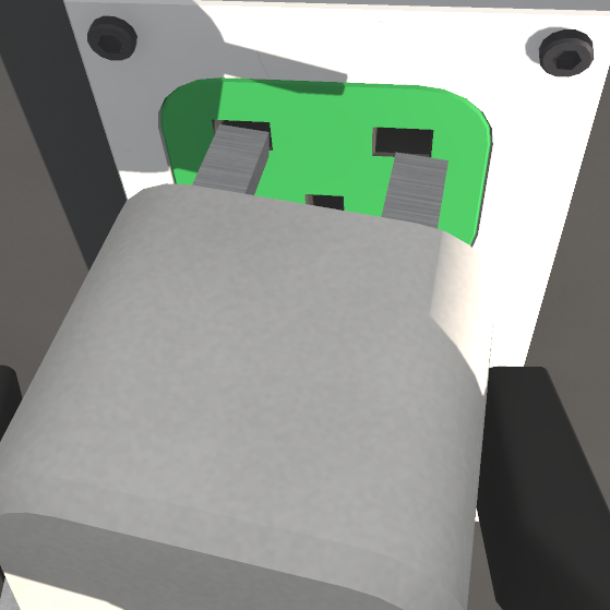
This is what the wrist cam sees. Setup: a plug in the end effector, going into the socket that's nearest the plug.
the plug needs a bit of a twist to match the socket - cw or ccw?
ccw
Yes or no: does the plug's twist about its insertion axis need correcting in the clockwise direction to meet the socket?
No
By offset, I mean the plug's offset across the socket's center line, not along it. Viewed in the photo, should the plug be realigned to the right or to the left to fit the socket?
Left
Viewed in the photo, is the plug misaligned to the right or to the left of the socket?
Right
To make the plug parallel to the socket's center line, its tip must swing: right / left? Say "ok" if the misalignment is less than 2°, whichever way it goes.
left
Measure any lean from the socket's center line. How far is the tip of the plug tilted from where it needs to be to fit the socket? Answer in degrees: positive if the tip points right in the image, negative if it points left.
+6°
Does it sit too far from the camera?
No.
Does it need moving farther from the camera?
Yes.
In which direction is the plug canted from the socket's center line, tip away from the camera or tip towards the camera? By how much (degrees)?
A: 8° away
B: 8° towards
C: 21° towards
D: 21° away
A
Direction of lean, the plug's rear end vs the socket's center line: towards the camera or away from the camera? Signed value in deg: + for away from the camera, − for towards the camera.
-8
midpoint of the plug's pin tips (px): (328, 207)
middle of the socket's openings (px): (323, 183)
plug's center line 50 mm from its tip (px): (222, 570)
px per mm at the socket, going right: 6.9
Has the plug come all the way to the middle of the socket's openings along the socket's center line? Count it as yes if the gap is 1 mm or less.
no
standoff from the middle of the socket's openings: 11.0 mm
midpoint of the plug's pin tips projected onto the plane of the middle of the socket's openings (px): (335, 145)
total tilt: 10°
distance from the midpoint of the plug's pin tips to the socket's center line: 8.6 mm
